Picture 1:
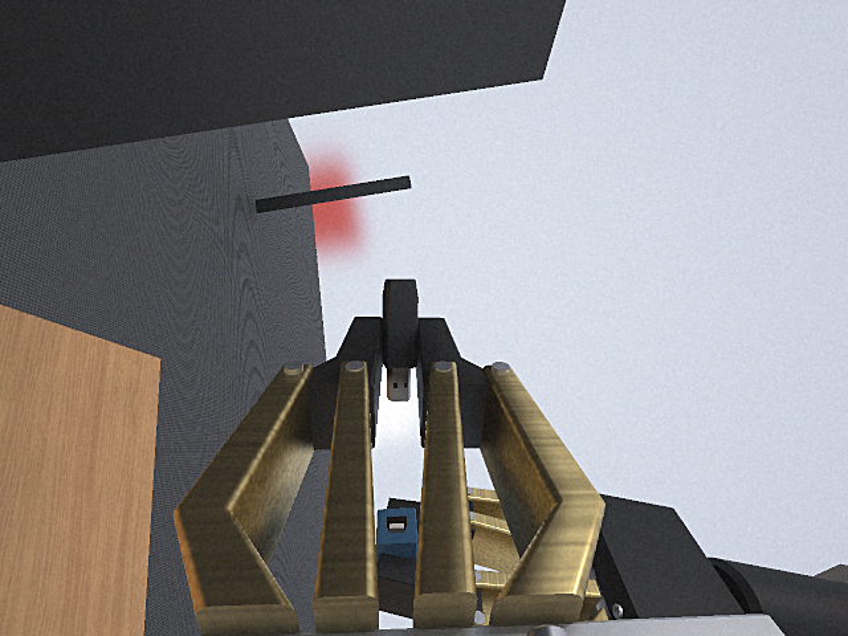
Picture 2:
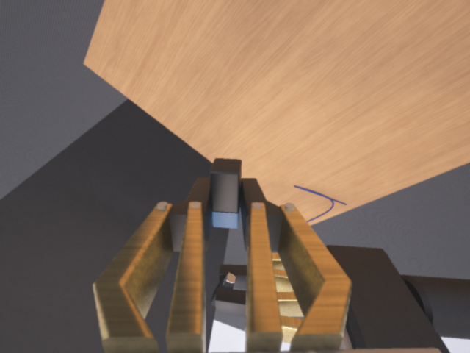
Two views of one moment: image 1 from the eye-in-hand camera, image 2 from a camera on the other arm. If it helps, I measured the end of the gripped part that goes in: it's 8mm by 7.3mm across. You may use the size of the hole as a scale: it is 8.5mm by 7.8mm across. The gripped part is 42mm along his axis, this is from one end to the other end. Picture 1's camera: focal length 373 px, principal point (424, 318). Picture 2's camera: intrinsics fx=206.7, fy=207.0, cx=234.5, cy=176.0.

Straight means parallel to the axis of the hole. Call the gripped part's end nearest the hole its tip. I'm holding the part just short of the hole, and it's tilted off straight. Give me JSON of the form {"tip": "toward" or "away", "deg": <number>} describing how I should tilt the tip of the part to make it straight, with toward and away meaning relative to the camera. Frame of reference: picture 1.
{"tip": "away", "deg": 20}
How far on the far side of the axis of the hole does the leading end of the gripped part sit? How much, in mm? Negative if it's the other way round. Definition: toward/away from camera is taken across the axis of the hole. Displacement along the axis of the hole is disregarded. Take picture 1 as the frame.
-3.0
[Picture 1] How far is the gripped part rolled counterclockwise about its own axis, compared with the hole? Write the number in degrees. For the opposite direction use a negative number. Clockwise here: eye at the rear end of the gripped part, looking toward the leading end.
+7
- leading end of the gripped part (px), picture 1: (398, 398)
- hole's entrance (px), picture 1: (396, 524)
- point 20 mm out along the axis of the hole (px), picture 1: (397, 490)
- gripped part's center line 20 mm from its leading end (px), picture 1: (399, 342)
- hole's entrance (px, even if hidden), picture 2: (227, 218)
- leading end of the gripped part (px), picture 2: (231, 278)
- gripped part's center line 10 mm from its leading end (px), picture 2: (227, 284)
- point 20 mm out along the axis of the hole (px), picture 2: (227, 239)
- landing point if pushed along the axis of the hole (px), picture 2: (231, 219)
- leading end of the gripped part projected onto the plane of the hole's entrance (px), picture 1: (397, 530)
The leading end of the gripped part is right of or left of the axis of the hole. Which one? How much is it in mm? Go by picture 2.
2.9 mm right
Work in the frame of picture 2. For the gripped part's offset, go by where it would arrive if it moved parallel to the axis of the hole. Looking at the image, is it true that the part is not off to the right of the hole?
No
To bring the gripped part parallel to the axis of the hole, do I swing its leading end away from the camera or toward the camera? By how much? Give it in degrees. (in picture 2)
2° away
